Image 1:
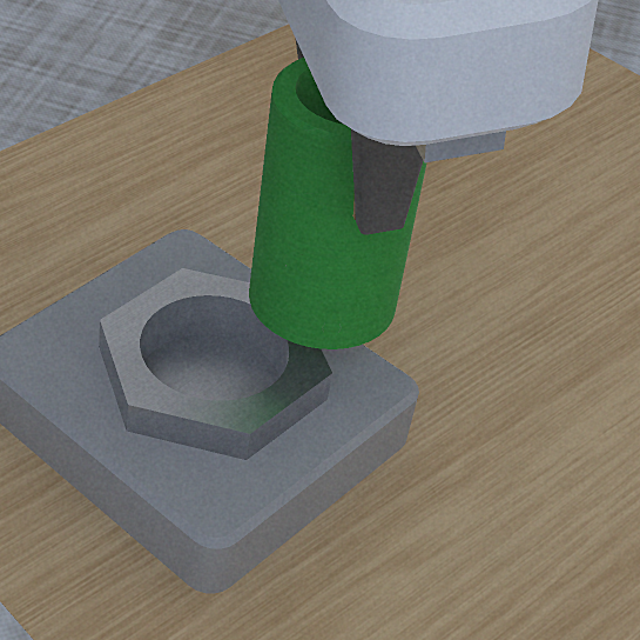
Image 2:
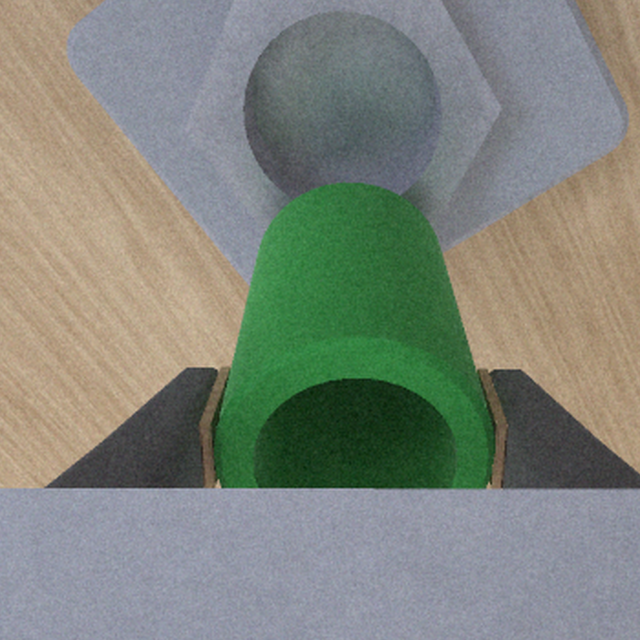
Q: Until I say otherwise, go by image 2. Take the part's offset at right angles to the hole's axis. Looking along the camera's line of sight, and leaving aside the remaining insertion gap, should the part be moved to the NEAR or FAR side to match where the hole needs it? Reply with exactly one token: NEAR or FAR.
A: NEAR
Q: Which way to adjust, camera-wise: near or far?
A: Near.
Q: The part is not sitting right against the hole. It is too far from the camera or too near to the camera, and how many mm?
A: Too far from the camera, by 27.6 mm.
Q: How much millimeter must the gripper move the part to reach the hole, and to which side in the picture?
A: 2.5 mm to the left
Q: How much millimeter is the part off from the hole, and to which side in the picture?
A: 2.5 mm to the right
